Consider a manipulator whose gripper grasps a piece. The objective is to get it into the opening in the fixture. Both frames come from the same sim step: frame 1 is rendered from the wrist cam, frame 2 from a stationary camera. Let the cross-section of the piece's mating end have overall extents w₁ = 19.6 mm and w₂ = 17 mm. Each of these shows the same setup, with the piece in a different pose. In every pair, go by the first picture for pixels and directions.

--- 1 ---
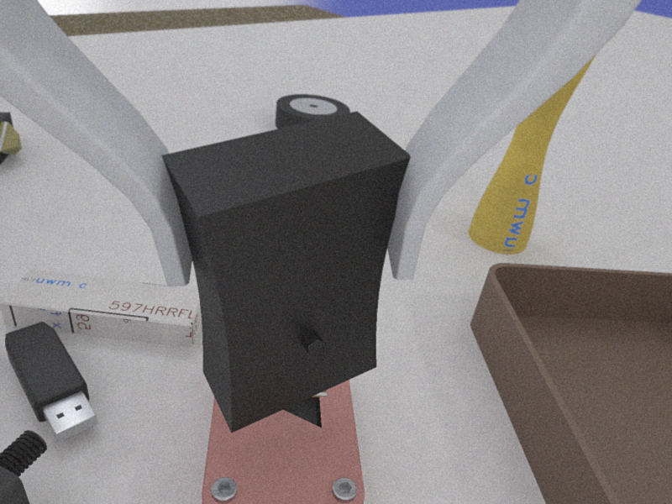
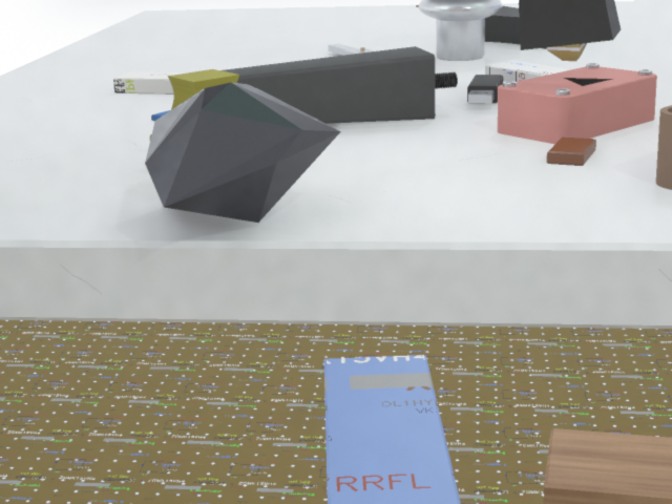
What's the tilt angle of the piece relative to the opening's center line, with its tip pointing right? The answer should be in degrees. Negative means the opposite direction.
4

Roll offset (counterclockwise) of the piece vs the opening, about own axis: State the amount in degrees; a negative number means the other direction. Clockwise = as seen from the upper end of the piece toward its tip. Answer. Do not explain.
26
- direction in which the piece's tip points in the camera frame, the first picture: [-0.05, 0.74, 0.67]

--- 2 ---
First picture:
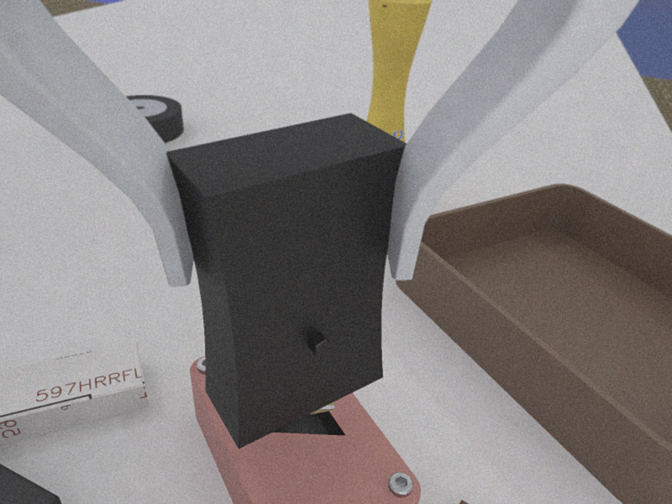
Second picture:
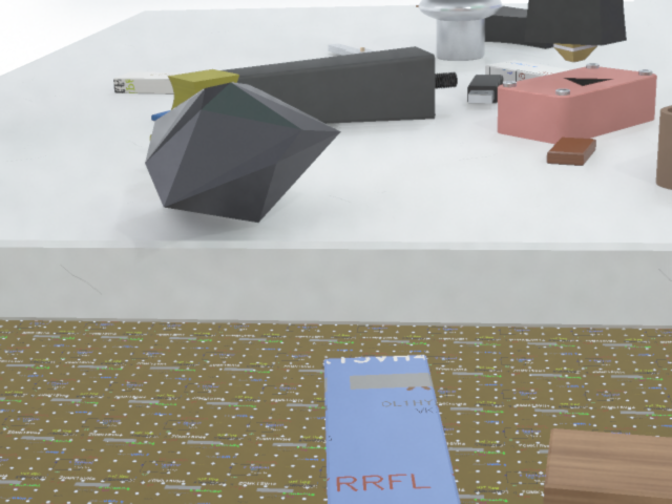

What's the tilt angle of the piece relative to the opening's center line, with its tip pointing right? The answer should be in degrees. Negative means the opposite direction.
2

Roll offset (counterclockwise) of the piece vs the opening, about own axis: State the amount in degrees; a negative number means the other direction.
3
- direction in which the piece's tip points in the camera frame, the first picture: [-0.02, 0.81, 0.58]

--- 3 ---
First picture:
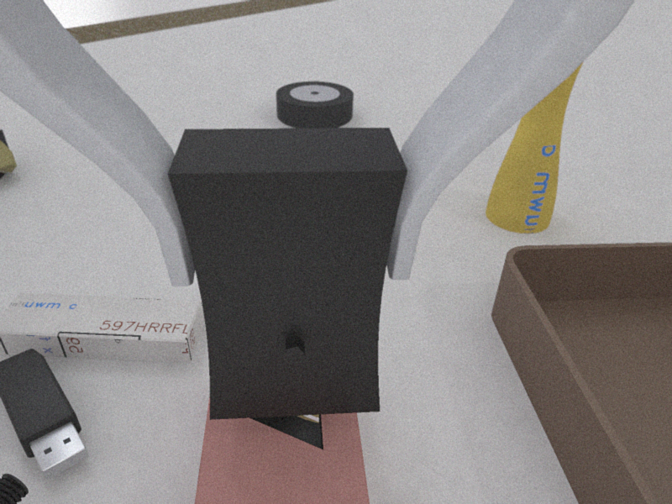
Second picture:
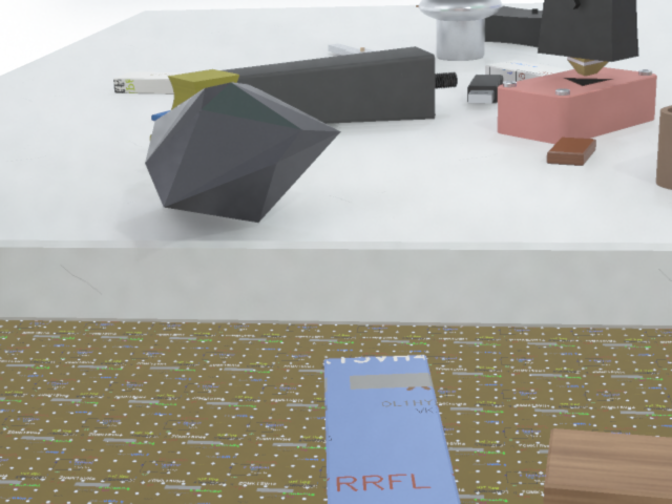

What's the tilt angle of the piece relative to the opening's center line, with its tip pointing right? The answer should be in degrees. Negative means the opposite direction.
0

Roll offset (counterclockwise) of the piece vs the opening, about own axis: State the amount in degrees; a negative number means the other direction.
0
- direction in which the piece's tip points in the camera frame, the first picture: [-0.02, 0.81, 0.58]

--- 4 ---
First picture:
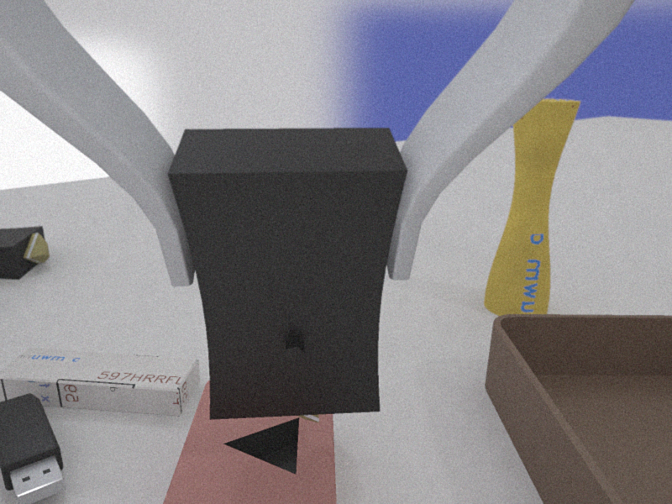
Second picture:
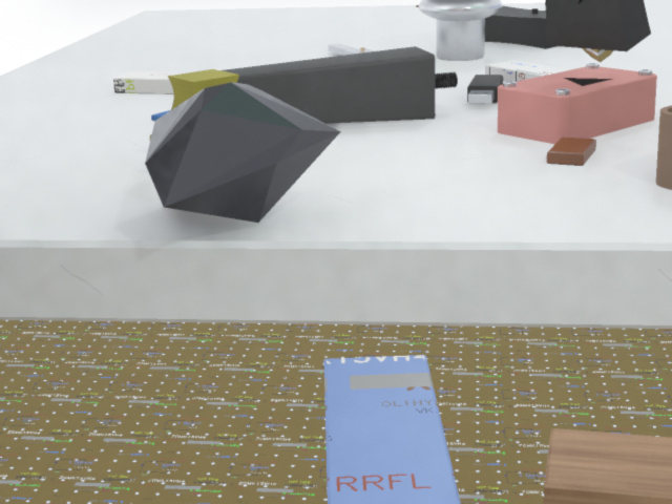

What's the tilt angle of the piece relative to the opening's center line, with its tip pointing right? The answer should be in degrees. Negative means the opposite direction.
1

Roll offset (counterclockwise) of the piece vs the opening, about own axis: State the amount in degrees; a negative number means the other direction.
3
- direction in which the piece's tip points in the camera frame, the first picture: [-0.02, 0.81, 0.58]
